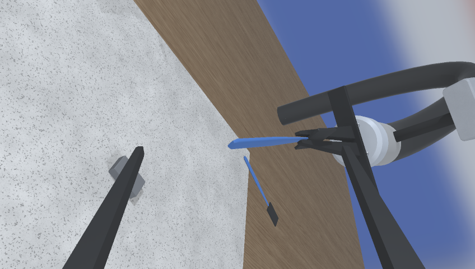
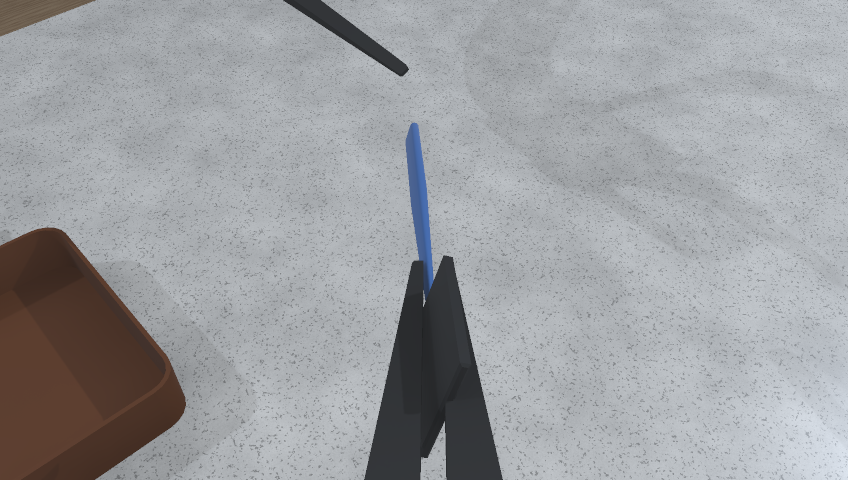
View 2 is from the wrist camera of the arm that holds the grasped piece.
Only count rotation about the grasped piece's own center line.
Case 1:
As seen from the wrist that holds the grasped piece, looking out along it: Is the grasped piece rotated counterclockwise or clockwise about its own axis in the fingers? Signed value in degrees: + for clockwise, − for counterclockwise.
17.9
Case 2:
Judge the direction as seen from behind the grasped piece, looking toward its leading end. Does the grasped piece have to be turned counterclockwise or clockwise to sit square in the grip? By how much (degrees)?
Counterclockwise, 17.9 deg
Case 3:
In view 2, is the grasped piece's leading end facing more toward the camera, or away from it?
Away
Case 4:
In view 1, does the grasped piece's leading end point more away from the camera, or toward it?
Toward
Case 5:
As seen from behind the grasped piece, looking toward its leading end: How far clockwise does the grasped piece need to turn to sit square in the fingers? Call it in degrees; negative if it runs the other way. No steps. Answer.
-17.9
